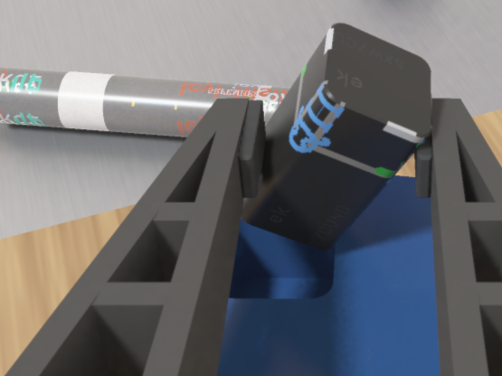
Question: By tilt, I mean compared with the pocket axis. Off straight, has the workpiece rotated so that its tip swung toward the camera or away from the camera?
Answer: Away from the camera
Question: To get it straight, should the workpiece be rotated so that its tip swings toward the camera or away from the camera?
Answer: Toward the camera
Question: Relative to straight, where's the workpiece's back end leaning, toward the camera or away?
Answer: It's leaning toward the camera.
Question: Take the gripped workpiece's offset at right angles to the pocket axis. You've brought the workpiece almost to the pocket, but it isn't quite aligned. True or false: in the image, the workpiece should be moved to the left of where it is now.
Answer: True
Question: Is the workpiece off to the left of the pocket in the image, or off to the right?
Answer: It's off to the right.
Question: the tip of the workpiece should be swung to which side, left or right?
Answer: right
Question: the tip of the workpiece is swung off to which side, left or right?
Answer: left
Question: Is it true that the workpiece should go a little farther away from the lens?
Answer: No
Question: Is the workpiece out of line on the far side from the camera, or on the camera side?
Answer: On the far side from the camera, 5.8 mm.
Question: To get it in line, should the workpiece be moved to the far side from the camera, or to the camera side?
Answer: To the camera side, 5.8 mm.
